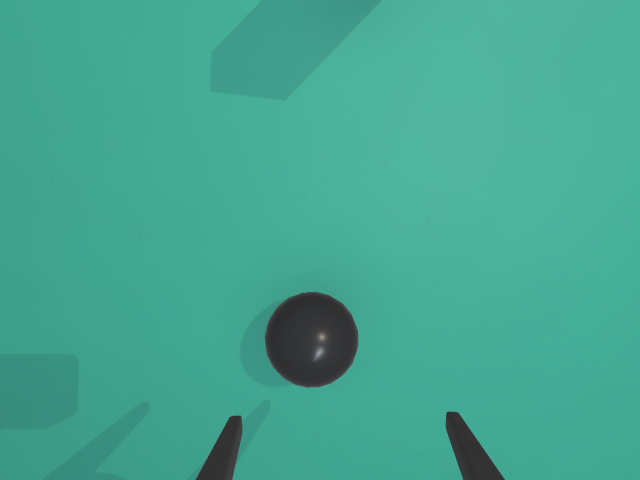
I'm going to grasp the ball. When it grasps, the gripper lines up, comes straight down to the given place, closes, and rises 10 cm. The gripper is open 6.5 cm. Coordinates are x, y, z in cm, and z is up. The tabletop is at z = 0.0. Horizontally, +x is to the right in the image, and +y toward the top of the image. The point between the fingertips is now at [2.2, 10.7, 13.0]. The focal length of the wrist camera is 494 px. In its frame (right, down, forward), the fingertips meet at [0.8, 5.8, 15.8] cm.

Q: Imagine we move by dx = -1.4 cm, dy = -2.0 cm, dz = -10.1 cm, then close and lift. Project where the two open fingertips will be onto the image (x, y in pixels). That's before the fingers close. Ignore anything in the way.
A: [247, 326] and [370, 324]

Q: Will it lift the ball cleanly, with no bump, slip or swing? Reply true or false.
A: true

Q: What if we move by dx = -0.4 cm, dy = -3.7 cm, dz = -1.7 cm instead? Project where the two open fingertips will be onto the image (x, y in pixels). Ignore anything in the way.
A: [242, 475] and [415, 472]

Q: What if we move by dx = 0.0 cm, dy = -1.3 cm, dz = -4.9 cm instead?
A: [261, 372] and [415, 369]

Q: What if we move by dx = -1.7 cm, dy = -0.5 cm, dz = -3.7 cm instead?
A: [215, 371] and [380, 367]

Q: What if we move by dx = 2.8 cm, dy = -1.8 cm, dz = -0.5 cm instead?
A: [330, 458] and [521, 454]

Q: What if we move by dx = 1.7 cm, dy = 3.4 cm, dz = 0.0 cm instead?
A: [292, 328] and [511, 323]

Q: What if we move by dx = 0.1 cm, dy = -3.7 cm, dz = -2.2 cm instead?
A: [258, 465] and [427, 462]

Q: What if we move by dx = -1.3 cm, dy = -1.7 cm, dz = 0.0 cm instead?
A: [204, 465] and [401, 462]
